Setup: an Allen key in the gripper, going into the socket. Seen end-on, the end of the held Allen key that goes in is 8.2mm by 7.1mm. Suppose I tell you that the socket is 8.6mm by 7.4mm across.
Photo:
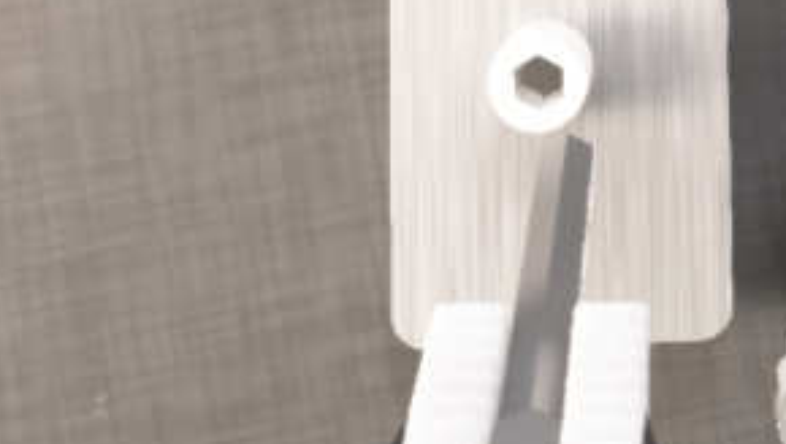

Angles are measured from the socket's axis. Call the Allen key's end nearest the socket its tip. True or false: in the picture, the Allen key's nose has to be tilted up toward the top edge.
False
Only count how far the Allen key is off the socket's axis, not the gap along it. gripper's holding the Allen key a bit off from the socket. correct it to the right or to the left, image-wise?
to the left
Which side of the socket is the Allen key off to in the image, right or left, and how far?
Right, 5.8 mm
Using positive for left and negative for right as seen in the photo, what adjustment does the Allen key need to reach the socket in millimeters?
+5.8 mm
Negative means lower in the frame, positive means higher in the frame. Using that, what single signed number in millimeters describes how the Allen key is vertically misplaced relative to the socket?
-6.7 mm
